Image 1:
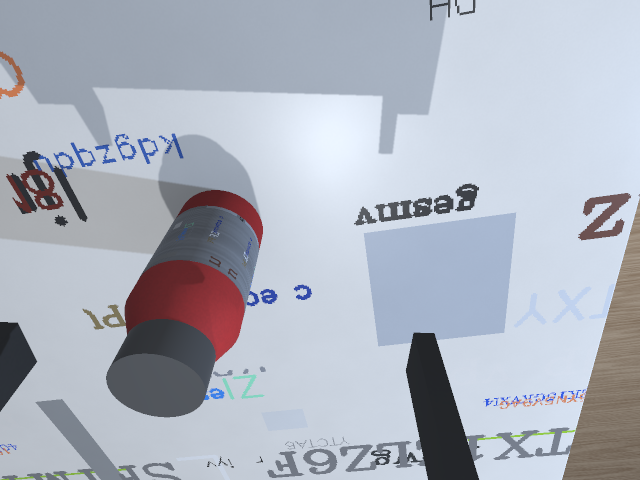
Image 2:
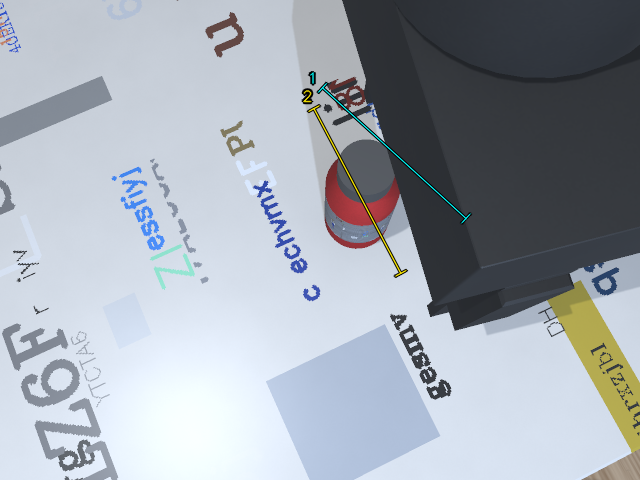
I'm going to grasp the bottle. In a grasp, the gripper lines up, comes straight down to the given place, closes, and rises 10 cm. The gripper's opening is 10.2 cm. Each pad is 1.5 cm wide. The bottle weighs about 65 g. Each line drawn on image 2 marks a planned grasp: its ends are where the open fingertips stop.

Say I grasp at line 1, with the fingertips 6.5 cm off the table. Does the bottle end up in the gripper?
No
